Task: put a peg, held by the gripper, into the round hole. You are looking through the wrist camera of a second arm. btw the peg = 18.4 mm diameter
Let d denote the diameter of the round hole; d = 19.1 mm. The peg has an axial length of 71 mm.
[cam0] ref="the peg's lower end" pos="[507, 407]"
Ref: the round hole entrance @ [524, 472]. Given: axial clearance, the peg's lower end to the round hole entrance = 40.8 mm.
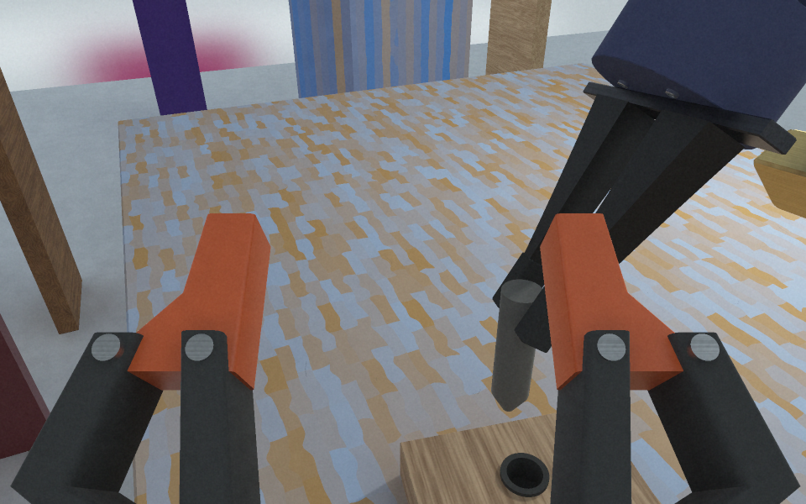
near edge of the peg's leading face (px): [507, 411]
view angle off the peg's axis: 45 degrees
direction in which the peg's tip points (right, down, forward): [0.01, 0.85, 0.52]
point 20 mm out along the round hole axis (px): [529, 447]
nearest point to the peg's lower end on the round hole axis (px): [534, 420]
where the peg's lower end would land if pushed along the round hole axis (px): [500, 459]

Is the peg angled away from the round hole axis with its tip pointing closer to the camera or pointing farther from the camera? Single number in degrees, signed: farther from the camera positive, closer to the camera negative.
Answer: -1

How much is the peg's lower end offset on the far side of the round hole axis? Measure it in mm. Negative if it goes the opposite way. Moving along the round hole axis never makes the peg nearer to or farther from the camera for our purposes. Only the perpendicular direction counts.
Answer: 5

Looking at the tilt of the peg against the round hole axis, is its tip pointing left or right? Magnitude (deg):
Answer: right, 1 degree
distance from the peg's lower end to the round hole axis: 14 mm
